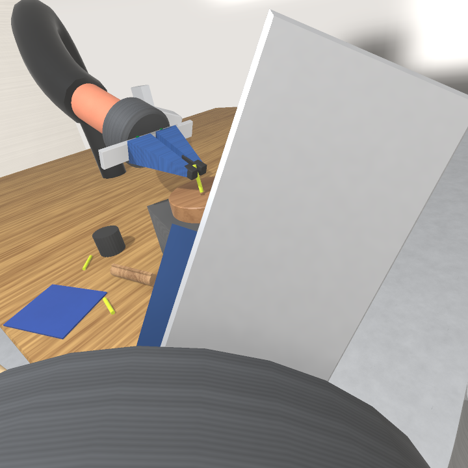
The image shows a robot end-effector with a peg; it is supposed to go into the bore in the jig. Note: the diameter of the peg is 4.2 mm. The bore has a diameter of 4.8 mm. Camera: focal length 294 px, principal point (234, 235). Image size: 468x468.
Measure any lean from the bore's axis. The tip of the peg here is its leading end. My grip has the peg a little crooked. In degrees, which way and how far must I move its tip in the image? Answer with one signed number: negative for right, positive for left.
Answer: 4°

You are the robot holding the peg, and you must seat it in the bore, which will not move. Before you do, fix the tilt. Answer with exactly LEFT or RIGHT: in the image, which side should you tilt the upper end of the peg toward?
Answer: RIGHT
